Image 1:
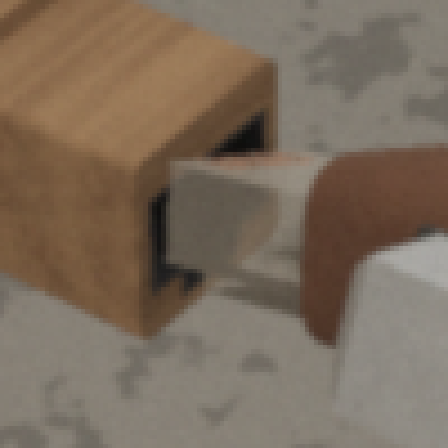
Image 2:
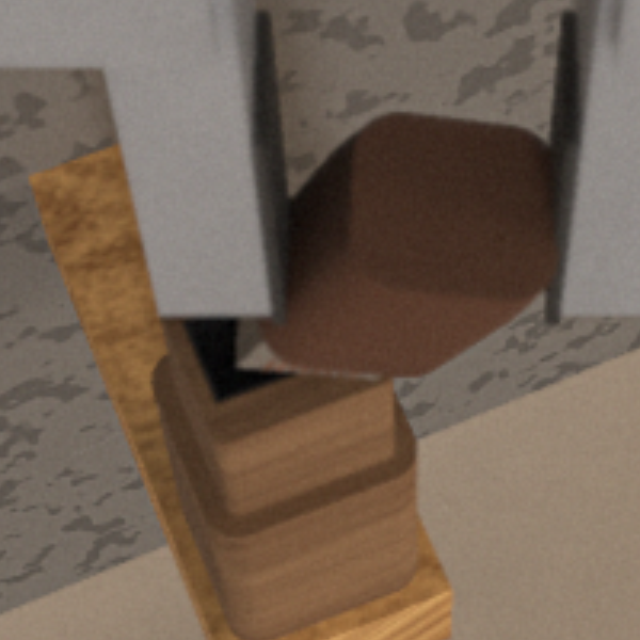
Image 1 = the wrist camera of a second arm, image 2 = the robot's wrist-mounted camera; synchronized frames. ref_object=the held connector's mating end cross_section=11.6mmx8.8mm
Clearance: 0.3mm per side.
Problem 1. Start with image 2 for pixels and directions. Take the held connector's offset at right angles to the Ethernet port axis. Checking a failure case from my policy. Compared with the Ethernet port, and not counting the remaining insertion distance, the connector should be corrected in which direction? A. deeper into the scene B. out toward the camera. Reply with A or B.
A
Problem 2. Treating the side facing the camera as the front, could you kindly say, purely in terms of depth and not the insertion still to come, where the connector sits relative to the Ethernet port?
In front of it
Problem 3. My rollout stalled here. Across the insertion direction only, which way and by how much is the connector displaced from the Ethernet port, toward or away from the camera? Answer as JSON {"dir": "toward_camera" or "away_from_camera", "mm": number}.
{"dir": "toward_camera", "mm": 2.1}
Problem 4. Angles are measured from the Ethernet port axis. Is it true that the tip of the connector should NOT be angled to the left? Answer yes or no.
yes
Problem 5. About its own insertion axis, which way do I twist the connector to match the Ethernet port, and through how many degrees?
Counterclockwise, through 22.7 degrees.
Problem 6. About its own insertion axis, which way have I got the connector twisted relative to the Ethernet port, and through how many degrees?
Clockwise, through 22.7 degrees.
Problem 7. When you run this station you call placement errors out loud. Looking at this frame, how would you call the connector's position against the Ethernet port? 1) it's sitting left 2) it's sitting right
2
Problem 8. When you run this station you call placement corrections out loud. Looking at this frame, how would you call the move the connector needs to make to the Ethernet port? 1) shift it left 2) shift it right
1
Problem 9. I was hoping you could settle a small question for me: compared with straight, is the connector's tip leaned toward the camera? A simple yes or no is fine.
No
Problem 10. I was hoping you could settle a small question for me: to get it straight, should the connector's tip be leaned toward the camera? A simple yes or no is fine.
Yes
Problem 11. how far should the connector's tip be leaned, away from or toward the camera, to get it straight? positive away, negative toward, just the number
-15.6°
